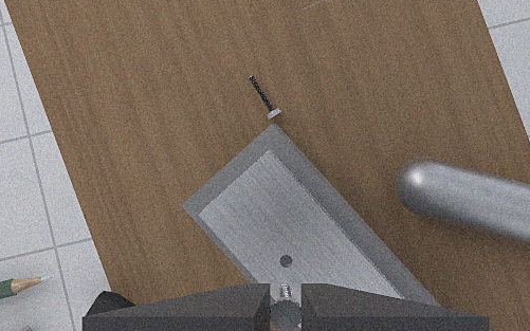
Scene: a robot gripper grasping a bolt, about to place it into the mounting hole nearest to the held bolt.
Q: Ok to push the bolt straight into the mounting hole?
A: Yes. It's lined up and straight, so push it straight in.
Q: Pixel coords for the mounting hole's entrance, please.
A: [286, 261]
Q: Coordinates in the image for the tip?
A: [285, 288]
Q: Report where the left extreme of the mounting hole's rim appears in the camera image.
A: [279, 261]
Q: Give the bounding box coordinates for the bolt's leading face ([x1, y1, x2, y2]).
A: [279, 283, 291, 294]
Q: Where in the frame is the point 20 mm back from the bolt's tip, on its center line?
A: [285, 313]
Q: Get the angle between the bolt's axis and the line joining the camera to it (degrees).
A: 15°
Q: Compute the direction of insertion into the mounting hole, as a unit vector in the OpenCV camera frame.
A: [0.00, 0.00, 1.00]
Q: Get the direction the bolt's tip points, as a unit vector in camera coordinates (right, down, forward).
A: [0.00, 0.00, 1.00]
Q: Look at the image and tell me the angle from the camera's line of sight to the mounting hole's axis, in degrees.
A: 13°
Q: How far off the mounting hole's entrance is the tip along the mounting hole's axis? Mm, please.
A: Can't tell exactly when looking along the axis: about 26 to 46 mm. A look from the side would settle it.
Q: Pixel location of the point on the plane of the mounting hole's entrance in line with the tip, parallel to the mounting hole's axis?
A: [285, 261]
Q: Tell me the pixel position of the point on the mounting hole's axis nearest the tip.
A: [286, 288]
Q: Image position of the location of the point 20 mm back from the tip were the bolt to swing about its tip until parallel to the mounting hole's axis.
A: [285, 313]
